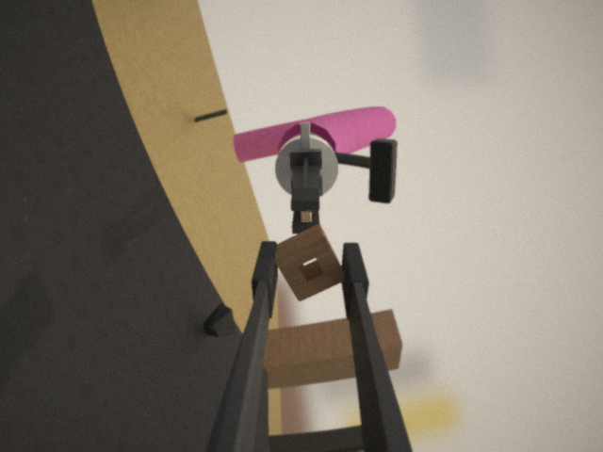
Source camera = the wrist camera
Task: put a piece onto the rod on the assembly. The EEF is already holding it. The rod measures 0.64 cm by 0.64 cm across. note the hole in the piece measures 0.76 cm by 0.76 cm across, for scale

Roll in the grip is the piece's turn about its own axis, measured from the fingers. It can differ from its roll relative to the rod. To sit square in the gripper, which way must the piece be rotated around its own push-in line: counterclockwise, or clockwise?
It must be rotated clockwise, by 27 degrees.
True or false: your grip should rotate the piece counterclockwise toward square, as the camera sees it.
False
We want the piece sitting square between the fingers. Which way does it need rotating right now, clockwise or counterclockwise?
It needs rotating clockwise, by 27°.
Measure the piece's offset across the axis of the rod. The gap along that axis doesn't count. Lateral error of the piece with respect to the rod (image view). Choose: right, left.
Right
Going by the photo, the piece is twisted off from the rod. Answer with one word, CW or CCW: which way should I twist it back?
CW
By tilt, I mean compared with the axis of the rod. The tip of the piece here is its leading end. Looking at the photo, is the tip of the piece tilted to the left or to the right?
To the left.
